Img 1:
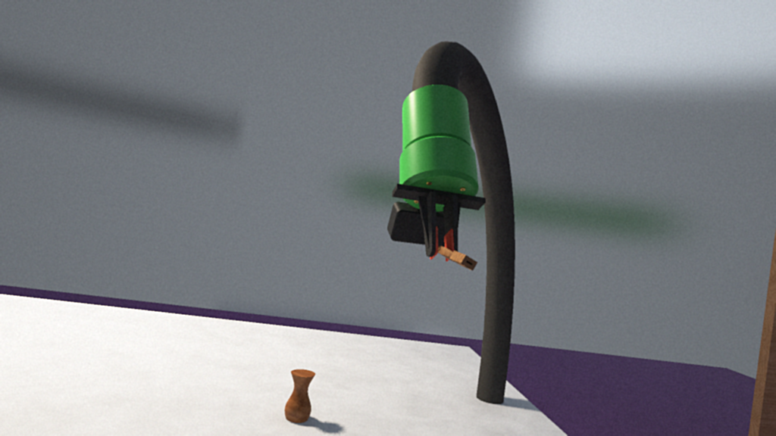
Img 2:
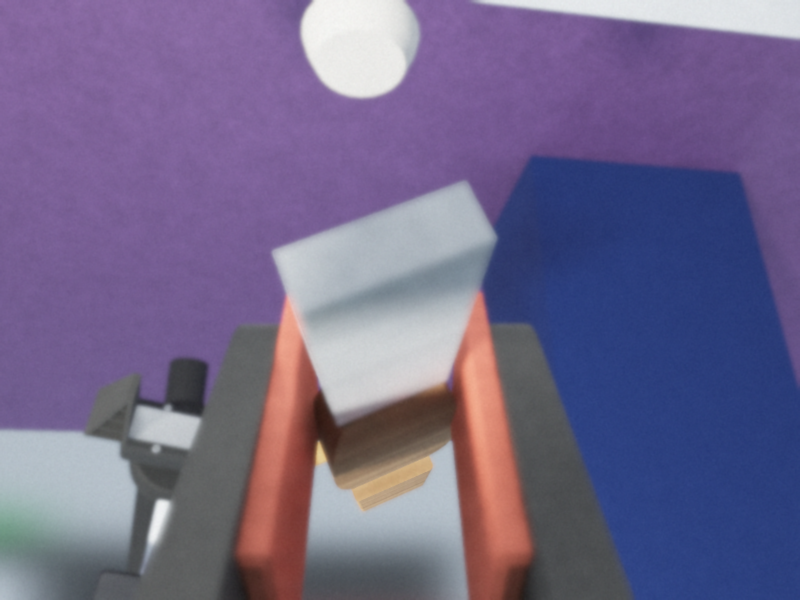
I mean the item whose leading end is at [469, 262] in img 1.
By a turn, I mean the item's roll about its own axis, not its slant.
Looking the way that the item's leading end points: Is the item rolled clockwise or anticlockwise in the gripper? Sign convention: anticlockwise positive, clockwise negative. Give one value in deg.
22.7

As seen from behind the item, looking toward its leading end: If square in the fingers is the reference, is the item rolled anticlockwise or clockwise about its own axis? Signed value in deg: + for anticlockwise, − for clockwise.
22.7

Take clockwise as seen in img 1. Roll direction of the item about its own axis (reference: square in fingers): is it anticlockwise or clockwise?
Clockwise

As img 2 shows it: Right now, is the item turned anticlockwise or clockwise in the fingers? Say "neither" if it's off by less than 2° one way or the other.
Anticlockwise
